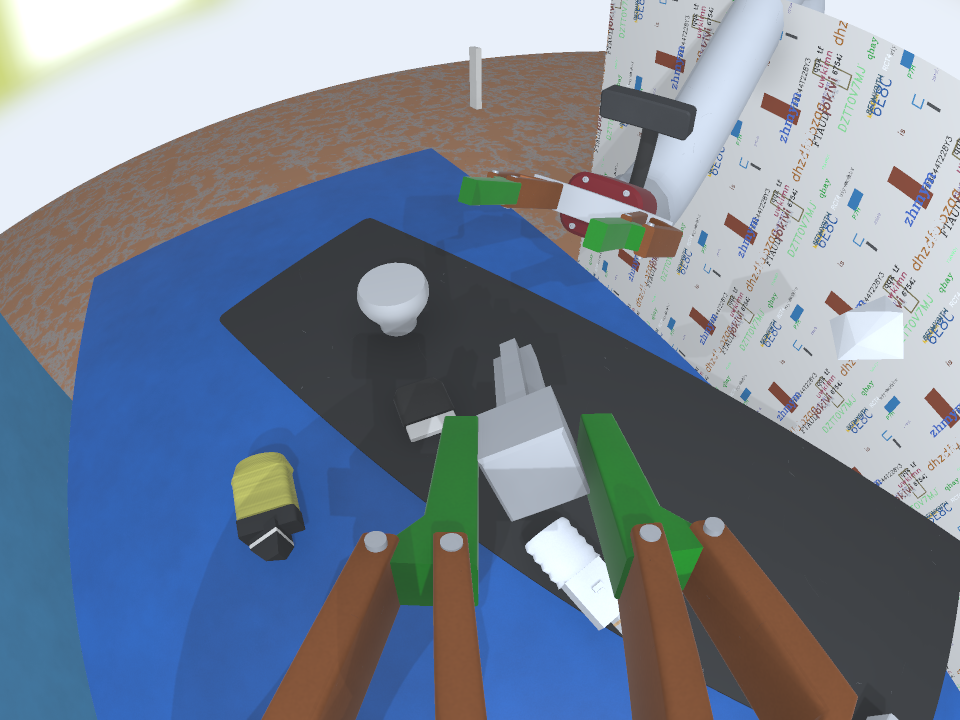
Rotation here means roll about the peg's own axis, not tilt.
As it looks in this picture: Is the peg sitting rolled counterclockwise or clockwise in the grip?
counterclockwise
